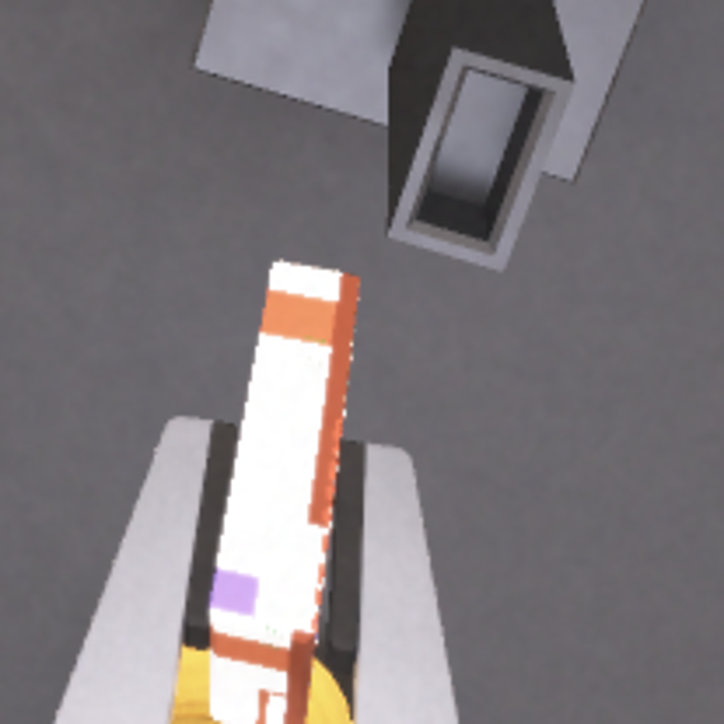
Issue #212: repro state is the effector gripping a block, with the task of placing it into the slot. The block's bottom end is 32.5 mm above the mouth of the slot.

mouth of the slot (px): [478, 162]
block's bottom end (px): [312, 324]
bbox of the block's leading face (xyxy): [275, 261, 353, 383]
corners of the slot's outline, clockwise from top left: [468, 73], [545, 96], [488, 247], [415, 224]
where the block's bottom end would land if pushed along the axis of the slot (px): [327, 154]
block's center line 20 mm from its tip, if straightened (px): [299, 474]
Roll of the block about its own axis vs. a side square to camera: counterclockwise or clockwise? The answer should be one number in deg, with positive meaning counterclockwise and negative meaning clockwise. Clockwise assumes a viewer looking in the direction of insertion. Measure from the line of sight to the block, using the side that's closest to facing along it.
+2
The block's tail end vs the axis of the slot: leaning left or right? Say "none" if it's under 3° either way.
left
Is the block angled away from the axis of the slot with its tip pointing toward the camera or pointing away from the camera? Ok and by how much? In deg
toward, 20°
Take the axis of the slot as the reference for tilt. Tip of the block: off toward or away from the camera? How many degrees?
Toward, 20°
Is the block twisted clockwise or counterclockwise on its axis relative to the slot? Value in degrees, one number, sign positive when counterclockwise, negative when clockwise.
+11
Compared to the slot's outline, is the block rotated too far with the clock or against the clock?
against
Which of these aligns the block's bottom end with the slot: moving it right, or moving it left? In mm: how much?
right, 18.7 mm
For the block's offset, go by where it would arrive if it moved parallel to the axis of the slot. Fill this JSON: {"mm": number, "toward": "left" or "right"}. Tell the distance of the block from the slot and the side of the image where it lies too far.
{"mm": 18.7, "toward": "left"}
